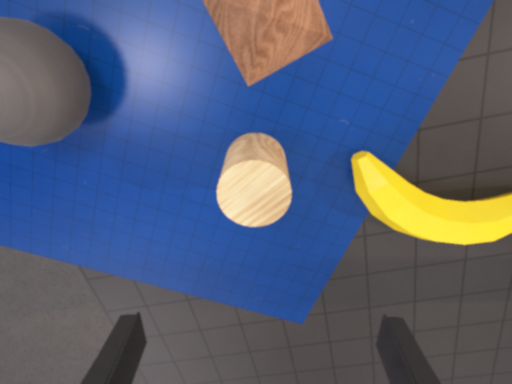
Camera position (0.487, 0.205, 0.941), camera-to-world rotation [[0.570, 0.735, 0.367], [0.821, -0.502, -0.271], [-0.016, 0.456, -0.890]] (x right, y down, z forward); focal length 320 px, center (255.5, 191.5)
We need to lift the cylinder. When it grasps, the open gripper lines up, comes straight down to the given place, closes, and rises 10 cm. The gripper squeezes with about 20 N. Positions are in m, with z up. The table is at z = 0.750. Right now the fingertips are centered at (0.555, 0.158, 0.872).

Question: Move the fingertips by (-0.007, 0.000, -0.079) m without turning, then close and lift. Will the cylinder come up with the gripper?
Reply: Yes.

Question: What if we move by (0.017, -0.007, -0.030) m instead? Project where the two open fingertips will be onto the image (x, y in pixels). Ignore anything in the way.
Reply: (184, 298) and (358, 300)

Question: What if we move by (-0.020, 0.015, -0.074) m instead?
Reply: (187, 163) and (339, 163)

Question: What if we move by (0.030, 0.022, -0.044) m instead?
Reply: (258, 266) and (421, 267)

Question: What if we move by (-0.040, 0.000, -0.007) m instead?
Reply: (54, 224) and (309, 225)

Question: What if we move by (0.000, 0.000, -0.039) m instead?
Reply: (173, 250) and (348, 251)

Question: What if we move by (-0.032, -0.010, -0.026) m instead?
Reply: (83, 226) and (289, 227)
